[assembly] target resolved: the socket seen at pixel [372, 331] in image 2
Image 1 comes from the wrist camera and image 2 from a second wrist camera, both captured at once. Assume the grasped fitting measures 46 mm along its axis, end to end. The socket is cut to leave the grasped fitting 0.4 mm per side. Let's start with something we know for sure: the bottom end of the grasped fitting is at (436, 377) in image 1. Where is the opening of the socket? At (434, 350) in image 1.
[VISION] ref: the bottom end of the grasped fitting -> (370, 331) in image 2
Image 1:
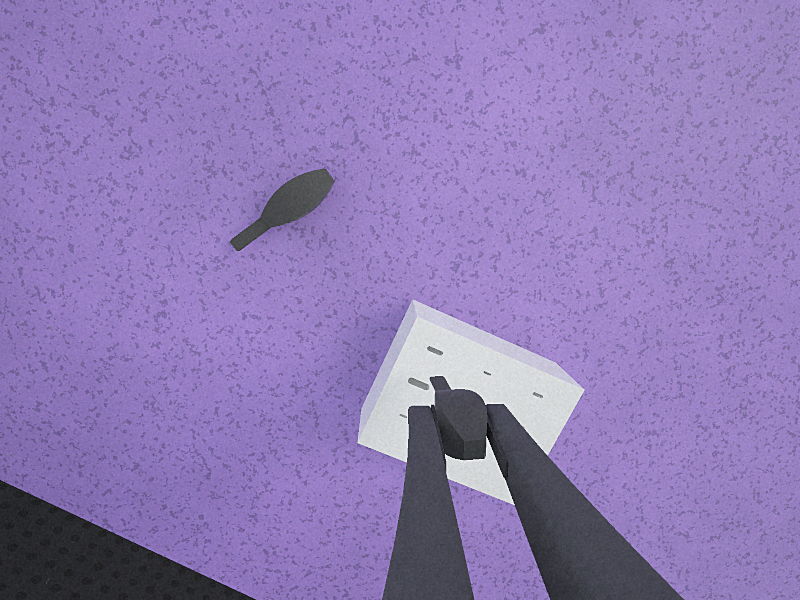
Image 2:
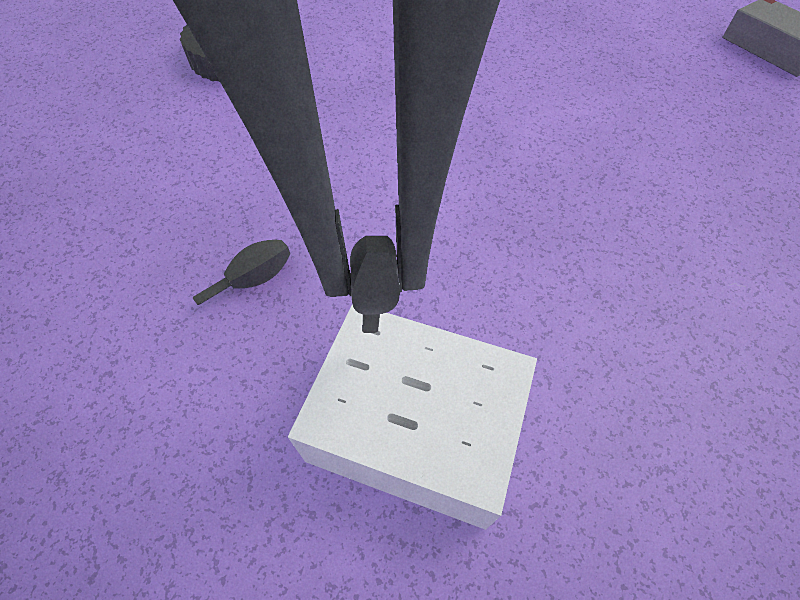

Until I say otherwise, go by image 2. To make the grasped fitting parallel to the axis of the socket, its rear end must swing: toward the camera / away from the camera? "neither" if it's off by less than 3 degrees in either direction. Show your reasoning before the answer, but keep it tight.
Leading end at (370, 331)
30 mm back along its center line: (374, 280)
If it were straight, that would be at (363, 277)
The difference has a component of 3.4 px toward the camera
At about 3.02 px/mm, that's 3.4 / 3.02 = 1.1 mm
Its rear end leans asin(1.1 / 30) = 2° that way, so its leading end points away from the camera
So: neither
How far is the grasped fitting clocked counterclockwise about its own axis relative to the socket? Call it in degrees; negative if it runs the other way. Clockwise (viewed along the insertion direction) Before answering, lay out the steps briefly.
Across its leading end, its midline runs from (363, 332) to (376, 331)
Matched to the socket, that would run from (363, 329) to (376, 334)
So it's rolled about 25° counterclockwise
So: 25
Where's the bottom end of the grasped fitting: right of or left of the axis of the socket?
Left
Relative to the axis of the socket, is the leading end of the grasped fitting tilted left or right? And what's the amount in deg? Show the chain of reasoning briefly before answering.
Leading end at (370, 331)
30 mm back along its center line: (374, 280)
If it were straight, that would be at (363, 277)
The difference has a component of 10.7 px right
At about 3.72 px/mm, that's 10.7 / 3.72 = 2.9 mm
Its rear end leans asin(2.9 / 30) = 6° that way, so its leading end points left
So: Left, 6 degrees
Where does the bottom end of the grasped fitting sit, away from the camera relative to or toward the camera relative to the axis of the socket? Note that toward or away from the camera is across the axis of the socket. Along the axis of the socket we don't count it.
Toward
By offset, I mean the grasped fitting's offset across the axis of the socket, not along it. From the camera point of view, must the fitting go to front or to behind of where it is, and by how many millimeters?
To behind, 5.9 mm
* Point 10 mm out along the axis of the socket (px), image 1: (437, 360)
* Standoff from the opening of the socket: 10.4 mm
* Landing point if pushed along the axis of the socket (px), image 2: (372, 346)
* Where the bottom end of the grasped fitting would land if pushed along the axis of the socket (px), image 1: (433, 366)
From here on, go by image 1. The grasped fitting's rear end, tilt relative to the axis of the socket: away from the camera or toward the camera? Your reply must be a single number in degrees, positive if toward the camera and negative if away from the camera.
-3
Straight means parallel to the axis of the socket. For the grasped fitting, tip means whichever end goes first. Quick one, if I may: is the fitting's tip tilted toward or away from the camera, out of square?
Toward
